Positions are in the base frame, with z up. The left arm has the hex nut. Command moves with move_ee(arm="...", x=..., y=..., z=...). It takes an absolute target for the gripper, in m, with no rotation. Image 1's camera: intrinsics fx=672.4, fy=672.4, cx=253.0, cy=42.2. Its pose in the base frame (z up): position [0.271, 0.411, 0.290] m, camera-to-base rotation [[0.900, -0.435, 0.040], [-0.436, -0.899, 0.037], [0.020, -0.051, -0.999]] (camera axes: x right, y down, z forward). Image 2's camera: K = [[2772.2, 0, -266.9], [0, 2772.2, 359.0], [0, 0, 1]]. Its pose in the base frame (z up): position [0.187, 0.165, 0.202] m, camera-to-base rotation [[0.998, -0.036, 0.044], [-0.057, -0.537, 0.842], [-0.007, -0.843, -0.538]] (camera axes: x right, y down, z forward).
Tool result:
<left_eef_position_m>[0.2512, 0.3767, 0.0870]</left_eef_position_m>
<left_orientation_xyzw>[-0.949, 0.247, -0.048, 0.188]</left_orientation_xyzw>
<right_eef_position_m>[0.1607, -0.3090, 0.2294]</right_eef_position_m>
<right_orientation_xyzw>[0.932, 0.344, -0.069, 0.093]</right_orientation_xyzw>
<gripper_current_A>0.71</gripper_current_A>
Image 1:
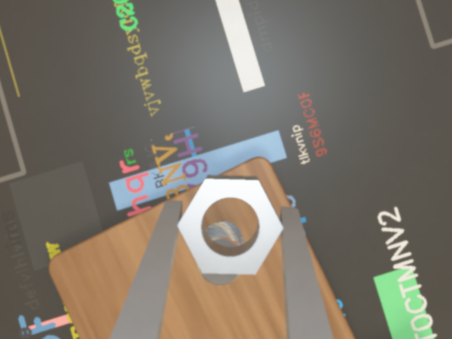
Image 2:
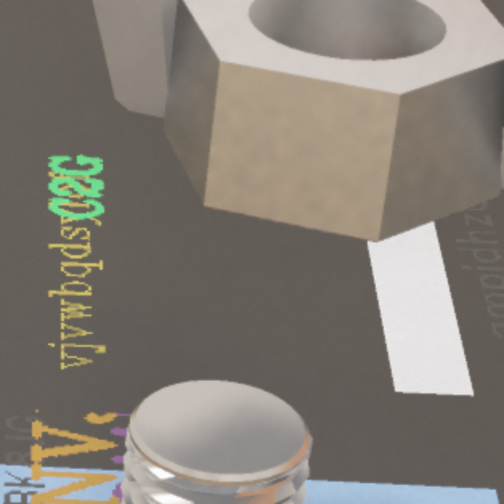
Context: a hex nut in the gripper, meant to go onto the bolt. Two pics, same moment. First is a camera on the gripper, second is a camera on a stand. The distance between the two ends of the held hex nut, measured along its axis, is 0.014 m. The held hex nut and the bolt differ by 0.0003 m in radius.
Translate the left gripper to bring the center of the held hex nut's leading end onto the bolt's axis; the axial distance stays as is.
move_ee(arm="left", x=0.2404, y=0.3627, z=0.0870)
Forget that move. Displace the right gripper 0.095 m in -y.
move_ee(arm="right", x=0.1607, y=-0.4040, z=0.2294)
